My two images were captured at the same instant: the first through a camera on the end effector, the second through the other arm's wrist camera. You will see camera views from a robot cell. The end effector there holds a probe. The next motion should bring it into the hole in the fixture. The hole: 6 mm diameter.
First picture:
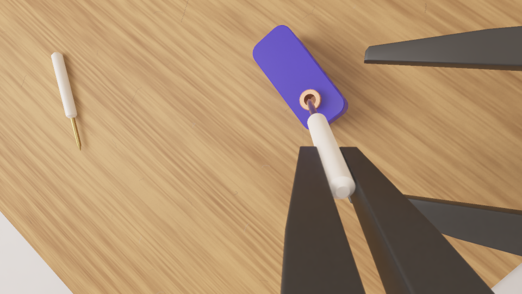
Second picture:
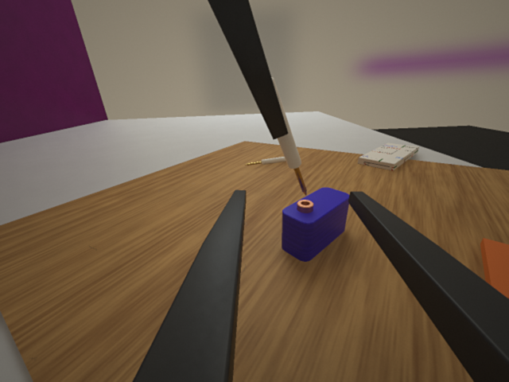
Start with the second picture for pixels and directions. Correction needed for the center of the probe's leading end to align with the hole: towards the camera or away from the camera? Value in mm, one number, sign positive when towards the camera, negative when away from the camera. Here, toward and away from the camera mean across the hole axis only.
-0.5
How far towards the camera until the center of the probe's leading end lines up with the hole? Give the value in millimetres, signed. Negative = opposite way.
-0.5
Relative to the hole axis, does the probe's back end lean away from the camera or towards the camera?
towards
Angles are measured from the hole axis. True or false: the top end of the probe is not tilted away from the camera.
True
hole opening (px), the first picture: [309, 99]
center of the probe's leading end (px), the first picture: [308, 99]
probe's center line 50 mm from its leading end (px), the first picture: [326, 147]
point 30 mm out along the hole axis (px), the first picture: [297, 96]
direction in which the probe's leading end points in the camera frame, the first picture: [0.00, -0.46, 0.89]
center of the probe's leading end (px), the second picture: [306, 195]
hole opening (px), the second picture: [305, 203]
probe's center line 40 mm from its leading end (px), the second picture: [288, 146]
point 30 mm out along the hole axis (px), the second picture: [308, 159]
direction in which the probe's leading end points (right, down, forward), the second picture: [0.39, 0.65, 0.65]
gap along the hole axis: 6.2 mm
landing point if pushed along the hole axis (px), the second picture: [305, 203]
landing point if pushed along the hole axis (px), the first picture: [310, 99]
